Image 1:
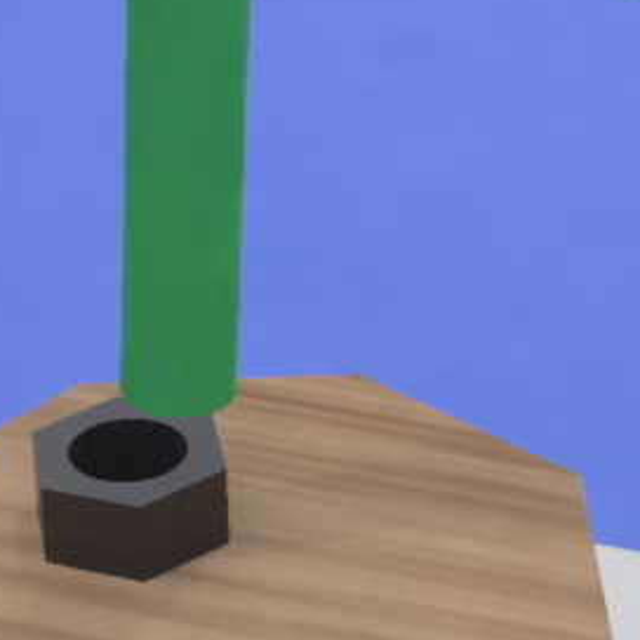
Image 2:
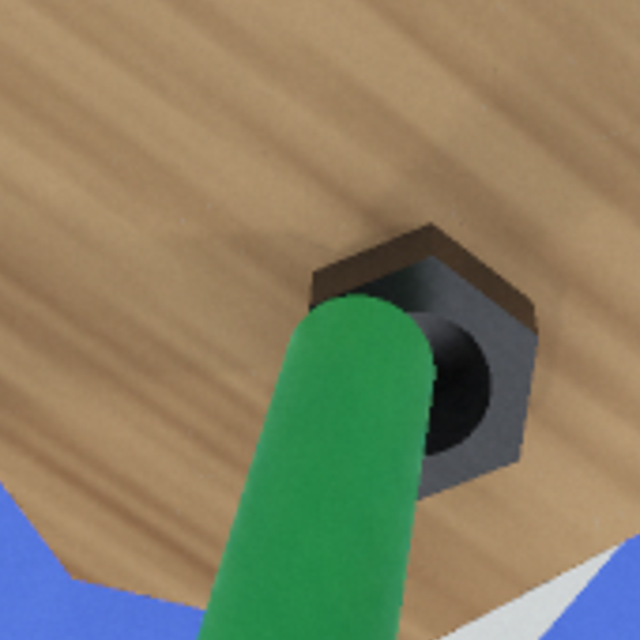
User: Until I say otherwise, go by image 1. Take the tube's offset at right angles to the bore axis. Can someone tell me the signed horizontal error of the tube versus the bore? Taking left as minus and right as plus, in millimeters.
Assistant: +6.8 mm
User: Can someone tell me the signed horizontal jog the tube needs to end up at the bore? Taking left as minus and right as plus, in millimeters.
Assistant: -6.8 mm
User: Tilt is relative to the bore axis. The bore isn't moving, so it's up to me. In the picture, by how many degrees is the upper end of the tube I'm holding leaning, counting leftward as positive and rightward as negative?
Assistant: -4°
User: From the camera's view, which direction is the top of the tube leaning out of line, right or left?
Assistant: Right
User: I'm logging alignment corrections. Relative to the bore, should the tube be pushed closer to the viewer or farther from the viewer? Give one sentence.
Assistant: It should be pushed farther from the viewer.
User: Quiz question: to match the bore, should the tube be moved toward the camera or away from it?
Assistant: Away from it
